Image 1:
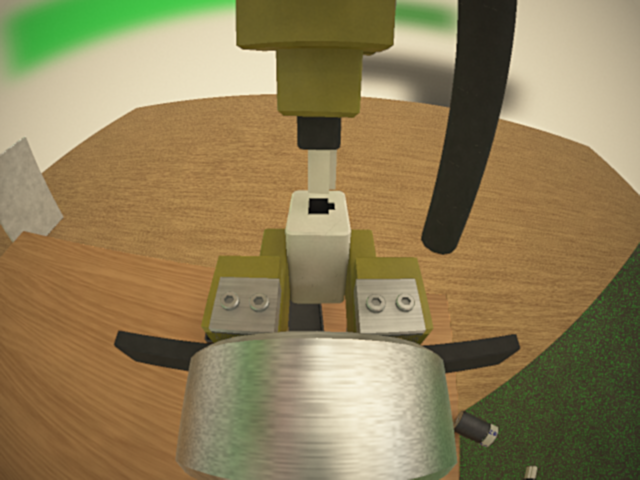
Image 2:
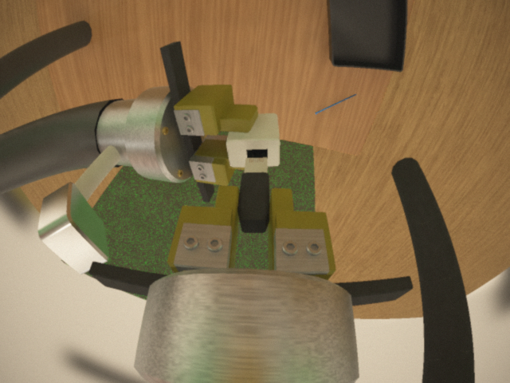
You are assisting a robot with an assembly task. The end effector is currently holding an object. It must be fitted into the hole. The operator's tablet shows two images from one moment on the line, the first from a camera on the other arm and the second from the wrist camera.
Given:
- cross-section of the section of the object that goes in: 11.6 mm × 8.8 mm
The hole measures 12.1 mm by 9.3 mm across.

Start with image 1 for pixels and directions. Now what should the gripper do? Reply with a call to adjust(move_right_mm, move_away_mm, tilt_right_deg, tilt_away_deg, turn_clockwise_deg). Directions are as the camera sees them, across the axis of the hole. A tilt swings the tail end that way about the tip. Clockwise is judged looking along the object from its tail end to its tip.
adjust(0.0, 0.0, 0, 0, 0)
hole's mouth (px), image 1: [318, 205]
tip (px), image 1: [318, 186]
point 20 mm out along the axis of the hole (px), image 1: [319, 150]
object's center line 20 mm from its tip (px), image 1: [319, 128]
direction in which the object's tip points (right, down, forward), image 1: [-0.01, 0.81, 0.58]
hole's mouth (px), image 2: [257, 154]
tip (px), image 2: [256, 162]
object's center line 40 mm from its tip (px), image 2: [253, 221]
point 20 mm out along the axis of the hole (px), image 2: [256, 178]
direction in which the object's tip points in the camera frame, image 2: [0.04, -0.73, 0.69]
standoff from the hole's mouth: 7.4 mm
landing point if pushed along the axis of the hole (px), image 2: [257, 154]
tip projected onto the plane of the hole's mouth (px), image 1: [318, 205]
